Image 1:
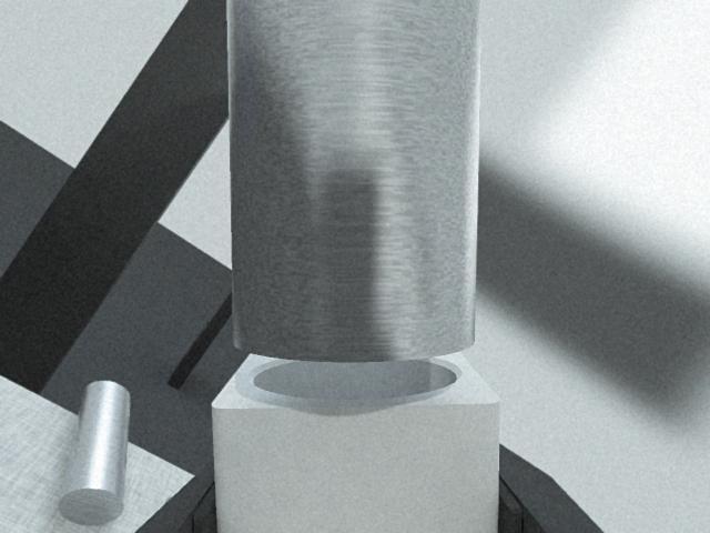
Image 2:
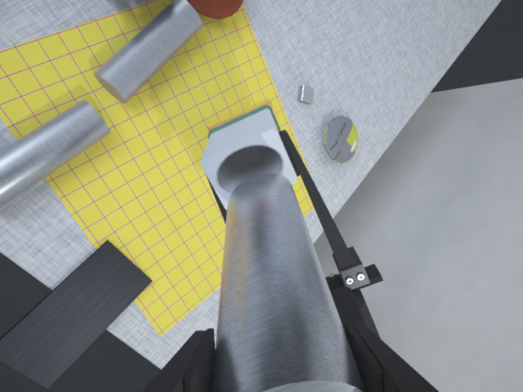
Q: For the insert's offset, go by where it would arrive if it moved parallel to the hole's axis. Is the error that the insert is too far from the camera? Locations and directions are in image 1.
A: No
